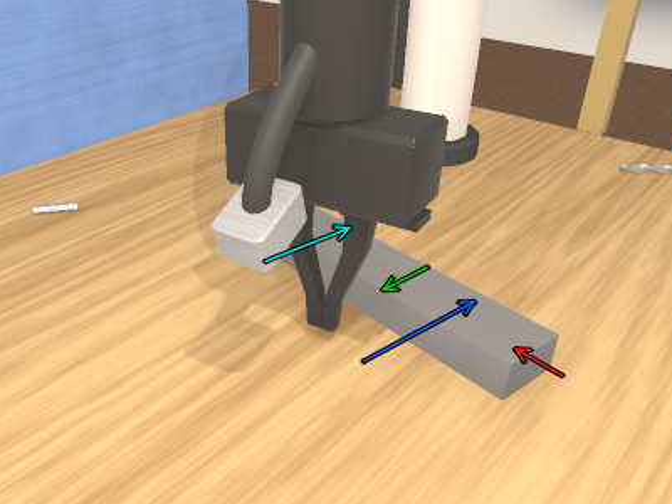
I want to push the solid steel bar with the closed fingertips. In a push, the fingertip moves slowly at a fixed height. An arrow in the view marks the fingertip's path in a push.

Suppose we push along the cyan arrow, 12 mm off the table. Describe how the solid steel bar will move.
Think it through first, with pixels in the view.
The push goes from [265, 261] to [349, 228].
In the view, it goes mostly right.
The center of mass is at [388, 285].
The push's line passes above the center of mass.
Pushing right, above the center of mass, turns it clockwise.
Answer: It slides, and turns clockwise by about 30° (seen from above).
